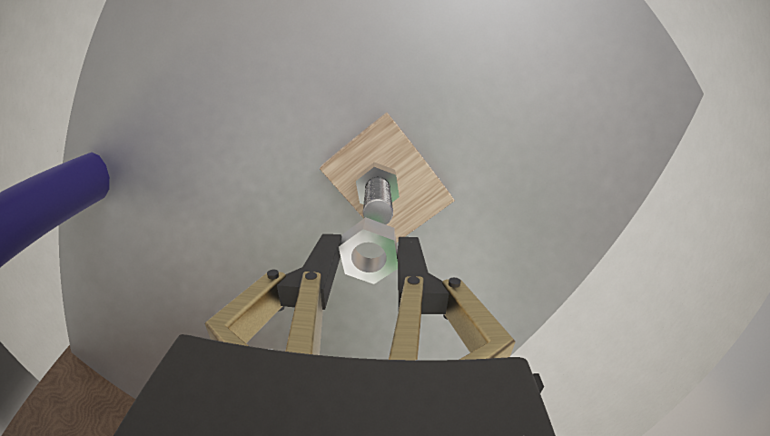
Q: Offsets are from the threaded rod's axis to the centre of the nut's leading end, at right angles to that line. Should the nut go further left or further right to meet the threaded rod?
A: right
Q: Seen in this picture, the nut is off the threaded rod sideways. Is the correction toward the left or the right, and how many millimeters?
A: Toward the right, 3.5 mm
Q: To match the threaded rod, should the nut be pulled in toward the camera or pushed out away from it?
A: Pulled in
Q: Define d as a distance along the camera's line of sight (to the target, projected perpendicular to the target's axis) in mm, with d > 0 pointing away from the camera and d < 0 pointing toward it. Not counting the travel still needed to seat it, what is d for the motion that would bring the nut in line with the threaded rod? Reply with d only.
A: -12.2
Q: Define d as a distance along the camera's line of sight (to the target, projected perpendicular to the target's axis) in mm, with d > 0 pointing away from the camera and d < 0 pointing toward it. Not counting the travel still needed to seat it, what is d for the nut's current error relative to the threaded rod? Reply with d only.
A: 12.2
